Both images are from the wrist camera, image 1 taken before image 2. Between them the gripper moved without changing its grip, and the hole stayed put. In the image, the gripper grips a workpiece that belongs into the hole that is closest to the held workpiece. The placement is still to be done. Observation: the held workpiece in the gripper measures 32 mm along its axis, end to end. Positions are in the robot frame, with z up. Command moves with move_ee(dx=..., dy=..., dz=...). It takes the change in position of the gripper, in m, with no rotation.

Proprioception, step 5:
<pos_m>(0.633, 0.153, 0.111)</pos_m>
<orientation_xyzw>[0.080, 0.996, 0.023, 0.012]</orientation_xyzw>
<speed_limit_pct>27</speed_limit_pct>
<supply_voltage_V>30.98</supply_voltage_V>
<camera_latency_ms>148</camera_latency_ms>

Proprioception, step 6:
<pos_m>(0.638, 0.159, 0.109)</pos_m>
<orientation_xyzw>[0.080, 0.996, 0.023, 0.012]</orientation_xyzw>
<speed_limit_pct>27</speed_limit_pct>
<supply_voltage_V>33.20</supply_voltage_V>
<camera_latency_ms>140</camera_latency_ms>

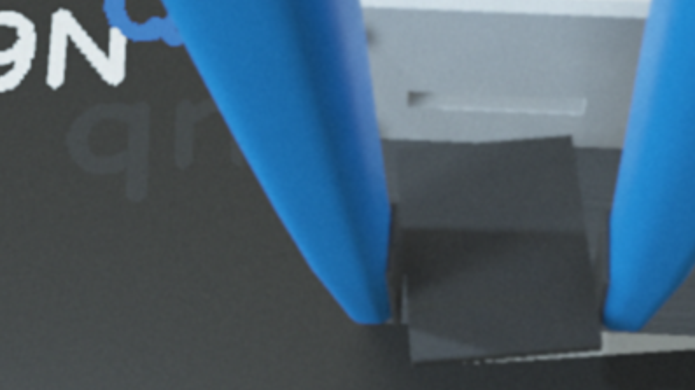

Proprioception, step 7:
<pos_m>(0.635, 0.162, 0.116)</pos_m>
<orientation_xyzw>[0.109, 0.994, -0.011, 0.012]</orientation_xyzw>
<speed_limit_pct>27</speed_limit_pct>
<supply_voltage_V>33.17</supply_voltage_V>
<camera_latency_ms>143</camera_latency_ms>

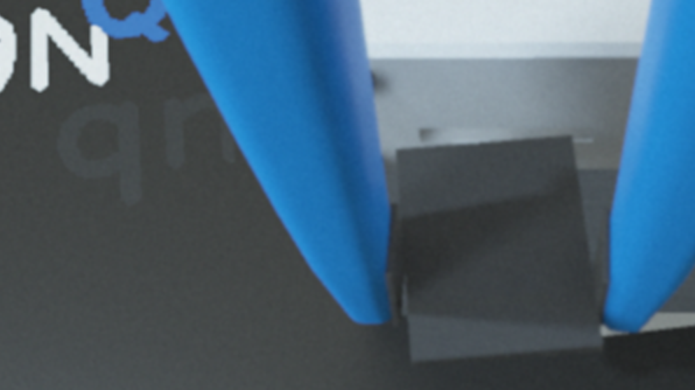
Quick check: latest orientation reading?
[0.109, 0.994, -0.011, 0.012]
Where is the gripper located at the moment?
(0.635, 0.162, 0.116)
